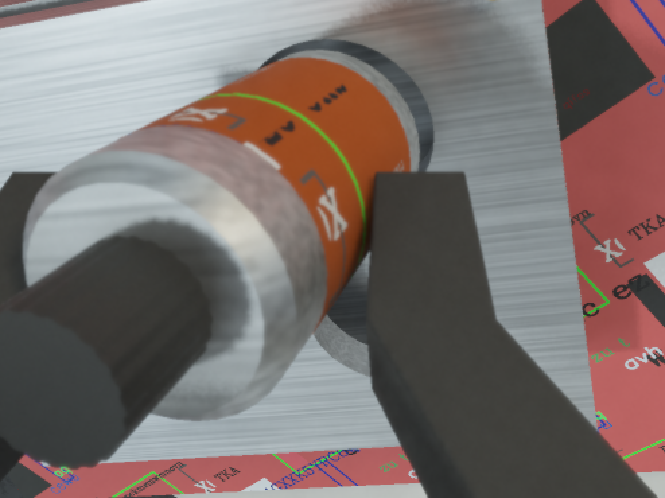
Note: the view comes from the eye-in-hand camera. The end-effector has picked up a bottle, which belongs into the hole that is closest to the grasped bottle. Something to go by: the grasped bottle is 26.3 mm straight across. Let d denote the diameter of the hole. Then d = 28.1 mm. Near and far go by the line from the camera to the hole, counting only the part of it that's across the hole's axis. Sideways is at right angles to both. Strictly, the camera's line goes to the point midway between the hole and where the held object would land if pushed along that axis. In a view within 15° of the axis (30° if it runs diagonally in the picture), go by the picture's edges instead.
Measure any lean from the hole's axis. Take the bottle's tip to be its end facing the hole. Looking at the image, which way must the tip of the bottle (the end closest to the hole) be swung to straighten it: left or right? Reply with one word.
left

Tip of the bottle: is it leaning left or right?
Right.

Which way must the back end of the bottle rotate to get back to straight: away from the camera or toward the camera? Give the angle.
Away from the camera, 4.9°

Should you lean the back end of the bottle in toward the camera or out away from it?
away
